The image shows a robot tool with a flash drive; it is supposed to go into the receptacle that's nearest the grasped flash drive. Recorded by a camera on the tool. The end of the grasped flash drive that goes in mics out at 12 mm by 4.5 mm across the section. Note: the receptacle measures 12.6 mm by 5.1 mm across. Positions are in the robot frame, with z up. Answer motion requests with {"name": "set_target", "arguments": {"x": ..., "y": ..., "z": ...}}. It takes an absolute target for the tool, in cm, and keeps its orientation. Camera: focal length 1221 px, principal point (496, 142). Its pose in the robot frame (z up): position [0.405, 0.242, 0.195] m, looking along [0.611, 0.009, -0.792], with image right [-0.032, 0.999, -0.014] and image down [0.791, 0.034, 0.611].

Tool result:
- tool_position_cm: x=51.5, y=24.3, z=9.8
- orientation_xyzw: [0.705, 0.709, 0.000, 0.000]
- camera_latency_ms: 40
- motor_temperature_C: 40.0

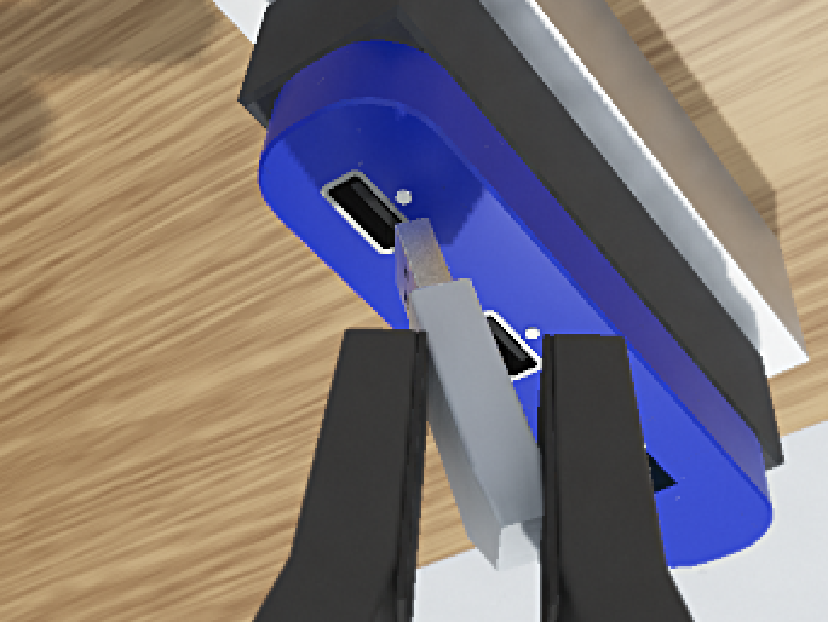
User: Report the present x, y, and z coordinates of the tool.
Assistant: x=51.5, y=24.3, z=9.8

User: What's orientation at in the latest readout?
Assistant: [0.705, 0.709, 0.000, 0.000]

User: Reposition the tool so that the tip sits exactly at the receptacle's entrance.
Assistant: {"name": "set_target", "arguments": {"x": 51.2, "y": 23.7, "z": 9.4}}
